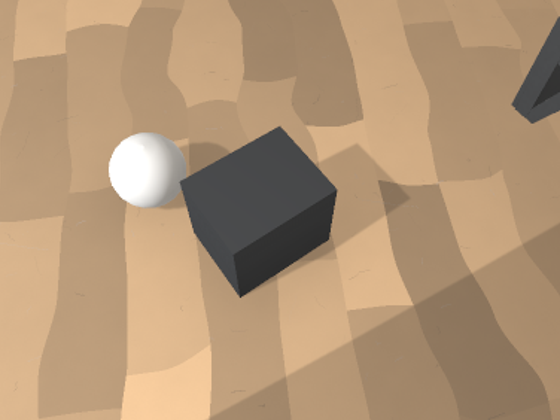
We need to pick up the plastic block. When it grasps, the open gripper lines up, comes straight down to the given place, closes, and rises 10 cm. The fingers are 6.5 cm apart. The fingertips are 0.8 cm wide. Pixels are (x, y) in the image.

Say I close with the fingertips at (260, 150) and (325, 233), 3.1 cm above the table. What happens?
It's held firmly, and lifts cleanly.
